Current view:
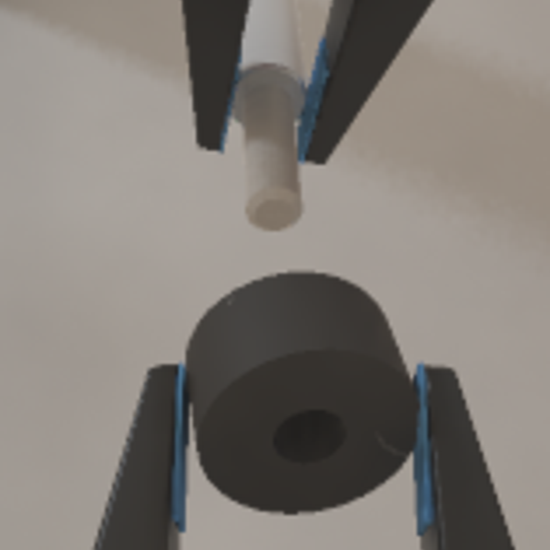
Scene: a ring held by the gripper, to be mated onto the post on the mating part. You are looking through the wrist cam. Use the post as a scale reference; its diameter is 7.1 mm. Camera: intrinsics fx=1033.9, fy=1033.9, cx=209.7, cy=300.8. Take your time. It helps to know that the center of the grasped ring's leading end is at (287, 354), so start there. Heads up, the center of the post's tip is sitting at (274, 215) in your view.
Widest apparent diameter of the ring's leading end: 208 px
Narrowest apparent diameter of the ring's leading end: 155 px
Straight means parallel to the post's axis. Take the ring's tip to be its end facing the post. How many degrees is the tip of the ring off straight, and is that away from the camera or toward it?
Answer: 5°, away from the camera
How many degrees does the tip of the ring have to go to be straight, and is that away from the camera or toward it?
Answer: 5°, toward the camera
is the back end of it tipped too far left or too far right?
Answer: right
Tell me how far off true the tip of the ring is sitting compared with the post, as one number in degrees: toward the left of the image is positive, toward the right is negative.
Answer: 7°
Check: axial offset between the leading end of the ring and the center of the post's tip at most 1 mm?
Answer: No
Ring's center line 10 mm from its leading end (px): (304, 416)
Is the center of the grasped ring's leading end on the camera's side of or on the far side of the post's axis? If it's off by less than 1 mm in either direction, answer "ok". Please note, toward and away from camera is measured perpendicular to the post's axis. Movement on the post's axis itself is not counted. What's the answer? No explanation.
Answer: Far side
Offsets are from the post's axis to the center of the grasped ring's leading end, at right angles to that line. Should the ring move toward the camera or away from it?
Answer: toward
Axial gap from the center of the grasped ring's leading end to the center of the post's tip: 20.6 mm
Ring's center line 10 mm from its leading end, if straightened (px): (292, 424)
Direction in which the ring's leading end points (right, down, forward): [-0.11, -0.60, 0.79]
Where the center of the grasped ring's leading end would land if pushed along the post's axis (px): (280, 236)
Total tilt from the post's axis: 9°
